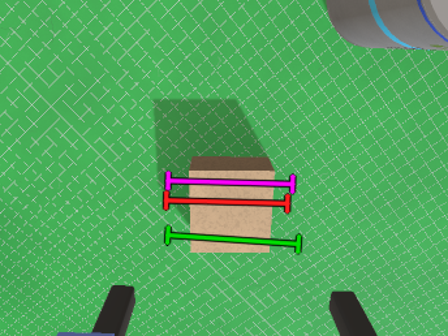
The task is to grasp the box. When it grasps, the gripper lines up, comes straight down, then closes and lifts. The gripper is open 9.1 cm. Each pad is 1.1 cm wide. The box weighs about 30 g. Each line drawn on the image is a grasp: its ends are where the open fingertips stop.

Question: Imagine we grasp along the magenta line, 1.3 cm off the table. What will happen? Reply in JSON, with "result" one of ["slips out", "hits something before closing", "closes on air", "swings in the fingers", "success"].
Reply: {"result": "success"}
